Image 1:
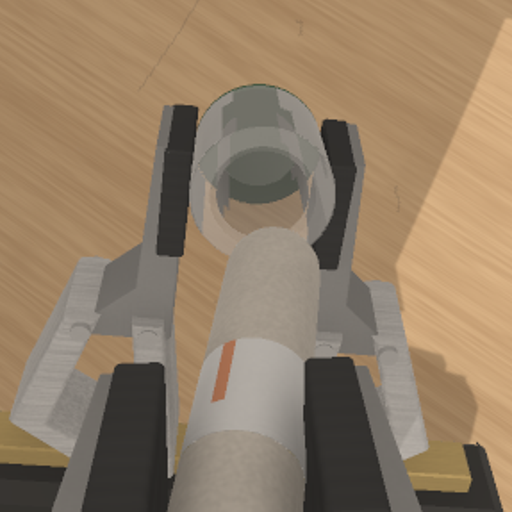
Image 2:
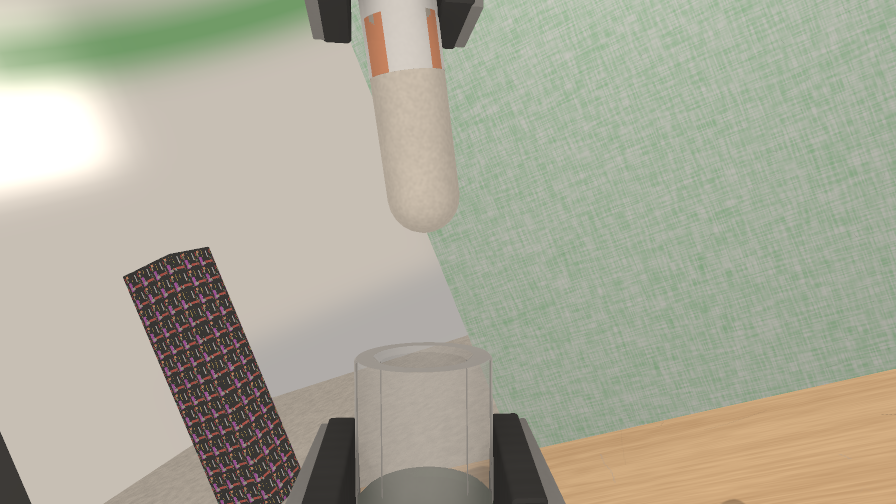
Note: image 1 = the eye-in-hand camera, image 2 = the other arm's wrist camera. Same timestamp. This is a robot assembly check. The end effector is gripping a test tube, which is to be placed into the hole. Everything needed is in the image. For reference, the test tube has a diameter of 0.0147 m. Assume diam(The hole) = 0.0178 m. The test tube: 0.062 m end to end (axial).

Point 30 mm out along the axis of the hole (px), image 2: (422, 208)
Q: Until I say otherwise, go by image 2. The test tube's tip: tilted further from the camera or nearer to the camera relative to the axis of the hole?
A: Further
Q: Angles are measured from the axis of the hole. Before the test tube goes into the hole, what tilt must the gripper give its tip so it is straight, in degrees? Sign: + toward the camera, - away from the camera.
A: +9°
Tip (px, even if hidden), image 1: (277, 248)
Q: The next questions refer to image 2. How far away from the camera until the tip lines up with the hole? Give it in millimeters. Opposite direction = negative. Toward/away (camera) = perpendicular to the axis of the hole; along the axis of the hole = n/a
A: -2
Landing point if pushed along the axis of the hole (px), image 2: (429, 353)
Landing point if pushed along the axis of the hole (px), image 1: (270, 189)
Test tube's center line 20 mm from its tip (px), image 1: (264, 329)
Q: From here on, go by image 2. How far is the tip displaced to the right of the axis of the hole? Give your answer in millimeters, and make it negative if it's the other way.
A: 1
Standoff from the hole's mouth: 25 mm
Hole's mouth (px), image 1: (262, 197)
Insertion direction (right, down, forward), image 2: [0.01, 1.00, 0.02]
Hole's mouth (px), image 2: (423, 355)
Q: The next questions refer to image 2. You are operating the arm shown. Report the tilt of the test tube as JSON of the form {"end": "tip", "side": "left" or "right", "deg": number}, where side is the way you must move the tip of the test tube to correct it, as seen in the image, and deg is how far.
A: {"end": "tip", "side": "left", "deg": 7}
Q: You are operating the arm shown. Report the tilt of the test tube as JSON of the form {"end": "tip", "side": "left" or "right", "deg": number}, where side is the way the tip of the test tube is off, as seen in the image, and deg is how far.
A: {"end": "tip", "side": "right", "deg": 7}
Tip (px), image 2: (428, 231)
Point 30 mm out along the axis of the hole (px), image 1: (269, 270)
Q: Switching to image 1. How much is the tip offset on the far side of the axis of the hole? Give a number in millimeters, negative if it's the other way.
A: -1
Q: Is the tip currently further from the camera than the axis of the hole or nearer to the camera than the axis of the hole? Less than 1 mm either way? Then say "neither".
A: Nearer
